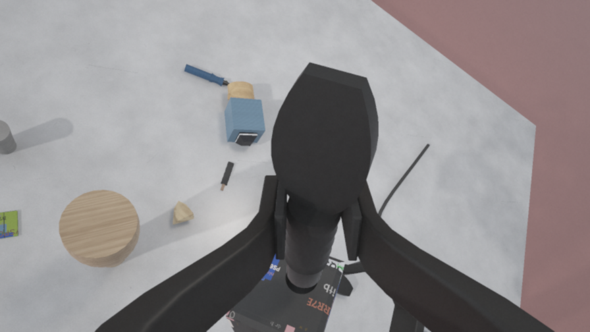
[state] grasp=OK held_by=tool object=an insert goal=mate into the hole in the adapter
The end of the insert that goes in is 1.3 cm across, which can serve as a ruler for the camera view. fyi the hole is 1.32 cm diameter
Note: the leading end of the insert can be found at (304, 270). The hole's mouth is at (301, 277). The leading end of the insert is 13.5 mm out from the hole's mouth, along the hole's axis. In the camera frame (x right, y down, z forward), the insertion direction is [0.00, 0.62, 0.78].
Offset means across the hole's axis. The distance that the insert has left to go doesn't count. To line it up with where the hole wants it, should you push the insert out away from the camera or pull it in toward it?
Push out
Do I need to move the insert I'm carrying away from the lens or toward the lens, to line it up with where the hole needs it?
I need to move it away from the lens.
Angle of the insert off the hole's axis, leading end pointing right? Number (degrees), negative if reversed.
-2
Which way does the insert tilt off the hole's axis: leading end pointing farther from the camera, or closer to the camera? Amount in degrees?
0°
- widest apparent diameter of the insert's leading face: 34 px
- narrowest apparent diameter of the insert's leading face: 32 px
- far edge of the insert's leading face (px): (304, 255)
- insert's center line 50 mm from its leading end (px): (315, 195)
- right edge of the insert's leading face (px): (320, 272)
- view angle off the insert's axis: 22°
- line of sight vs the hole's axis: 21°
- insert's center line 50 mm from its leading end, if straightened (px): (307, 195)
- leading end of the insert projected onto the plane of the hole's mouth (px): (303, 284)
